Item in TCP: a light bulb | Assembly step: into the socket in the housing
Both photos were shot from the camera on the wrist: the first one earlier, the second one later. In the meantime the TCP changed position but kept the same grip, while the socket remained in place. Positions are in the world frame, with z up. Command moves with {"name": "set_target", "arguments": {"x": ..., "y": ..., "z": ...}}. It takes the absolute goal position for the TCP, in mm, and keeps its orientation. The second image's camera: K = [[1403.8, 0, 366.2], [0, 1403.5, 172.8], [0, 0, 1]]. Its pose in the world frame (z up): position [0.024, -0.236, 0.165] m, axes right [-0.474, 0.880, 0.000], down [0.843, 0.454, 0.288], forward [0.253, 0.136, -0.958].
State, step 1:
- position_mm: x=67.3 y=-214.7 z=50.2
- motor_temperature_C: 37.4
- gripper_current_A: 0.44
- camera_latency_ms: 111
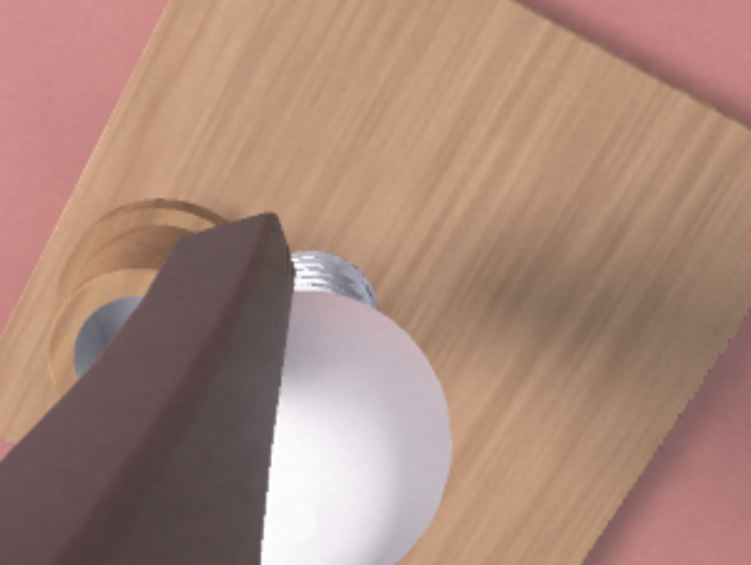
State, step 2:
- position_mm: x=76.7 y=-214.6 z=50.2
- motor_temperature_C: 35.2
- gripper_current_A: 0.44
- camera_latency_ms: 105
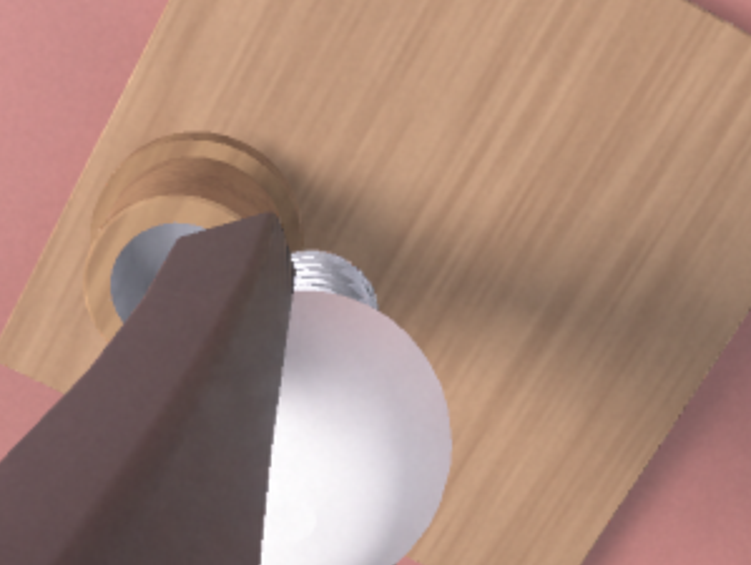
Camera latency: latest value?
105 ms
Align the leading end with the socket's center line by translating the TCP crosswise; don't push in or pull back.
{"name": "set_target", "arguments": {"x": 82.4, "y": -227.9, "z": 50.2}}
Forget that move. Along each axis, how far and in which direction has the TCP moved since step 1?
x=9.4 y=0.1 z=0.0
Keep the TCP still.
{"name": "set_target", "arguments": {"x": 76.7, "y": -214.6, "z": 50.2}}
